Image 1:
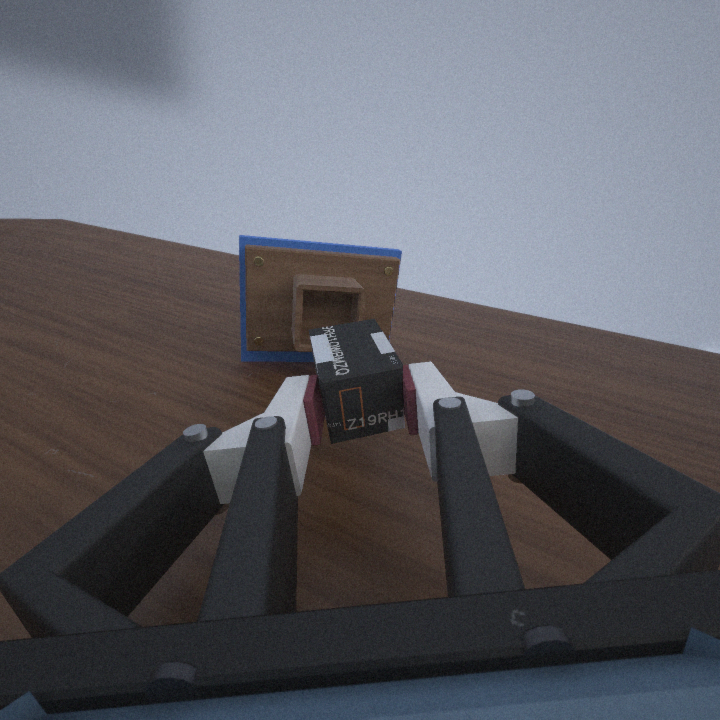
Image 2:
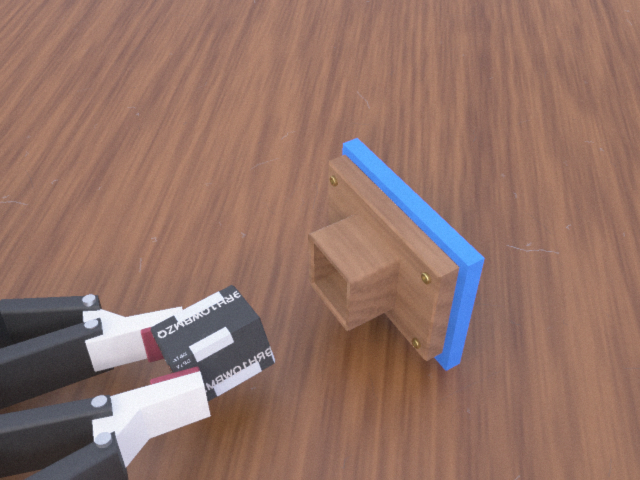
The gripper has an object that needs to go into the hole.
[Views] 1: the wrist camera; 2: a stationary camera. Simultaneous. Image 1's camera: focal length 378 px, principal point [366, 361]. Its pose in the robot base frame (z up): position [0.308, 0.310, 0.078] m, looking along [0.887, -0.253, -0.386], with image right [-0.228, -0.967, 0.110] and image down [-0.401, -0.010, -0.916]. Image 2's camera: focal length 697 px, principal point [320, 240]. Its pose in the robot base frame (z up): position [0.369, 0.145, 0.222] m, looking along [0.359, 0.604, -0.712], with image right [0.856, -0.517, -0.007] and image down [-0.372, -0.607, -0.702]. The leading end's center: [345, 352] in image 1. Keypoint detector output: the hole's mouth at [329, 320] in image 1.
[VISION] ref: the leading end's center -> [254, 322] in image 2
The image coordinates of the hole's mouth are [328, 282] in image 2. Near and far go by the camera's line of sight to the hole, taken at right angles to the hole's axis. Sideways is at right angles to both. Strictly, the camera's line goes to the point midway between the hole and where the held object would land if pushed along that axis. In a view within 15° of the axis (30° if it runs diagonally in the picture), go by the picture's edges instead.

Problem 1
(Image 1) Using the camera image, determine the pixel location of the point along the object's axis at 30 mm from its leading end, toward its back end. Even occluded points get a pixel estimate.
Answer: [364, 403]
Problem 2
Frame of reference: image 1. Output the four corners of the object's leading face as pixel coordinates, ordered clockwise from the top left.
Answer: [310, 330], [372, 320], [376, 371], [319, 382]
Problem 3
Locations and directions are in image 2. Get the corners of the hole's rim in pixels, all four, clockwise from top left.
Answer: [311, 241], [345, 282], [344, 323], [312, 283]
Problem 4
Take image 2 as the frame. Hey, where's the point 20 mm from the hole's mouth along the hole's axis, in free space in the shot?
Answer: [279, 305]
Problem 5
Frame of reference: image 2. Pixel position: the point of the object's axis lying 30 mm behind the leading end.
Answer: [176, 366]
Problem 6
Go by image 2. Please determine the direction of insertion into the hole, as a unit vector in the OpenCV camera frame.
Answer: [0.86, -0.37, 0.36]
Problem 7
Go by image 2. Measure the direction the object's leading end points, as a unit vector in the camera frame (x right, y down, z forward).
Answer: [0.85, -0.44, 0.29]
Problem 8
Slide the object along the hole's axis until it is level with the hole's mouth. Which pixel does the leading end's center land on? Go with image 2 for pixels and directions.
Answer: [329, 287]
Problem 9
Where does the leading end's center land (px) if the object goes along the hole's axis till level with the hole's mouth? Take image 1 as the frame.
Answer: [332, 324]
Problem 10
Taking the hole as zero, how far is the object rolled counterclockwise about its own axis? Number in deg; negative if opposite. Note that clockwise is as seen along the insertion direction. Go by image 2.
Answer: +12
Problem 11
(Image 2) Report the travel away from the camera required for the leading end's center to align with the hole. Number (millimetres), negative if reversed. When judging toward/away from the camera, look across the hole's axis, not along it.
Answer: -0.7
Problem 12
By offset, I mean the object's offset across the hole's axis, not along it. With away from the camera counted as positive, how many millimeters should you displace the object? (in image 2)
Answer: -0.7 mm
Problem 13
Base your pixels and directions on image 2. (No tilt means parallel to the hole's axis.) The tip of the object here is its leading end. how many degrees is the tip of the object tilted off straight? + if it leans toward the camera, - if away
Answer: +4°
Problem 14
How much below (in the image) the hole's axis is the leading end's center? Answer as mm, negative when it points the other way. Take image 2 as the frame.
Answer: +1.9
